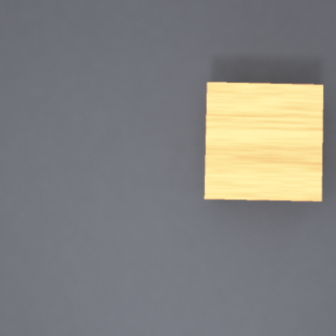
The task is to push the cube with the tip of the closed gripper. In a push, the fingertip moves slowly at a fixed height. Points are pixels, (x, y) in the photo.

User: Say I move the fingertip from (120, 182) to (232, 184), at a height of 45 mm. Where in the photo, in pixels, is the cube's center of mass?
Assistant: (261, 144)

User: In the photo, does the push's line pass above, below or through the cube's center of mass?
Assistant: Below it

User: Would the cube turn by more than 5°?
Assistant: Yes.
